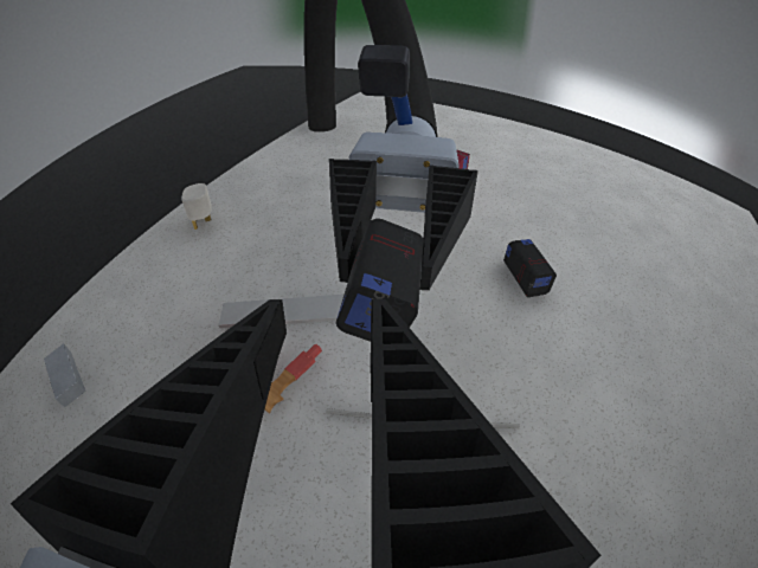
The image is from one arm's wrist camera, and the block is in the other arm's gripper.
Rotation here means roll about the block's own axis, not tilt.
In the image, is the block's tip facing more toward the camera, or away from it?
toward

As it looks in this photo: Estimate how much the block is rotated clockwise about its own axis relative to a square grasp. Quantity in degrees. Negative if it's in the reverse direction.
19

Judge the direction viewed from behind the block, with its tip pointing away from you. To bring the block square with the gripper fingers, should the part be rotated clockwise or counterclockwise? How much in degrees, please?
19° clockwise

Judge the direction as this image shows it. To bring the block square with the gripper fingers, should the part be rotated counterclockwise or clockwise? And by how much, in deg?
19° counterclockwise

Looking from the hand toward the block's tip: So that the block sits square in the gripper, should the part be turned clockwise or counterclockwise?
clockwise
